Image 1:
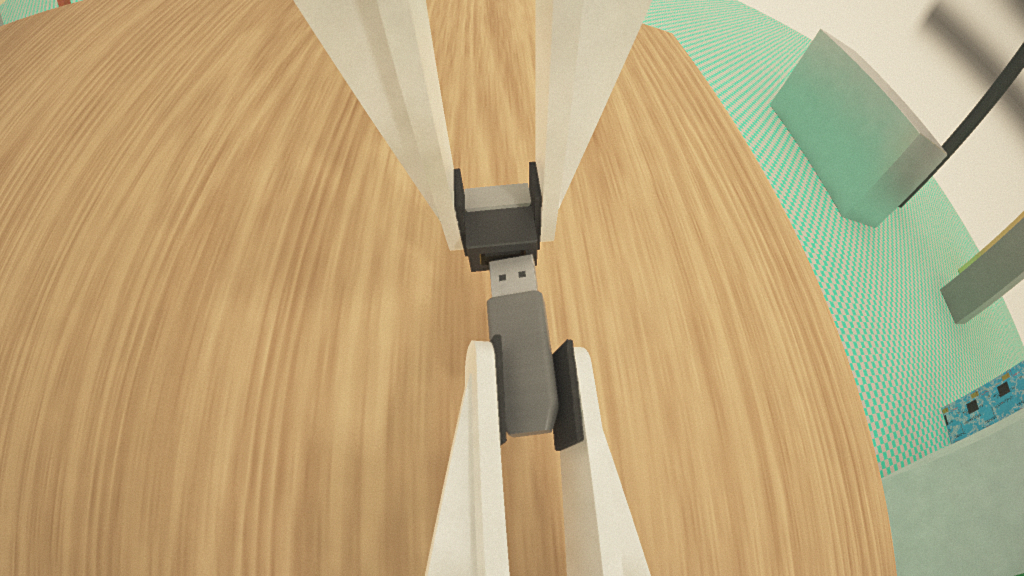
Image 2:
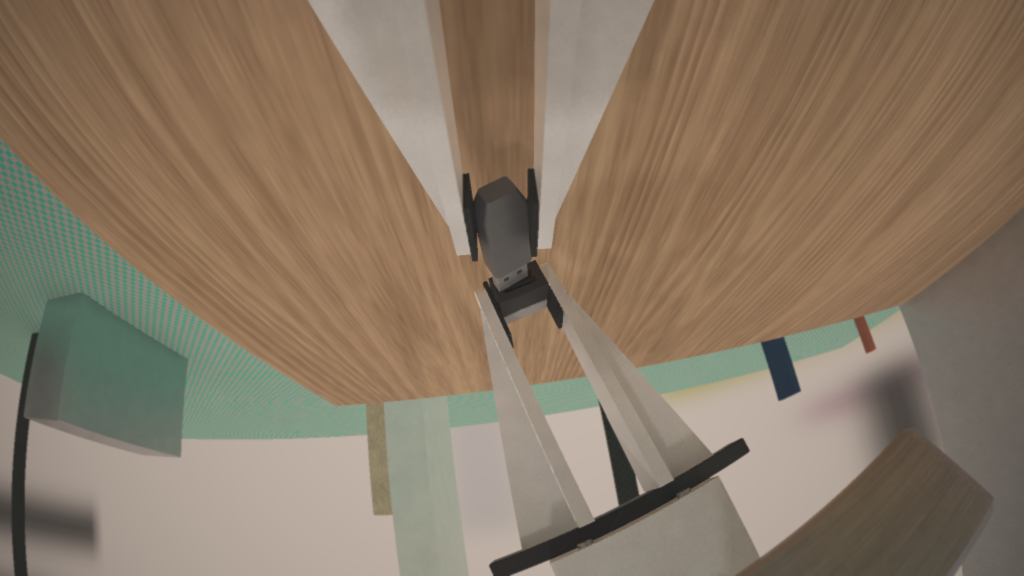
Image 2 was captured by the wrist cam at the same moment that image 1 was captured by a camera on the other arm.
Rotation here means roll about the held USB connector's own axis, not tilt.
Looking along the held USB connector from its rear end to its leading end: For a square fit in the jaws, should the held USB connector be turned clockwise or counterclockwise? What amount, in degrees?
27.6 deg clockwise
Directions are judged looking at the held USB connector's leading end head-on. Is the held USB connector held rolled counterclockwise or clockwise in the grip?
Clockwise
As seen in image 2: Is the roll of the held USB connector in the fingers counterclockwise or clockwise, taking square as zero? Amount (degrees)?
27.6 deg counterclockwise
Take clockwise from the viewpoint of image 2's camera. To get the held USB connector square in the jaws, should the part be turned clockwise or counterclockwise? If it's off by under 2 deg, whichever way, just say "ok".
Clockwise
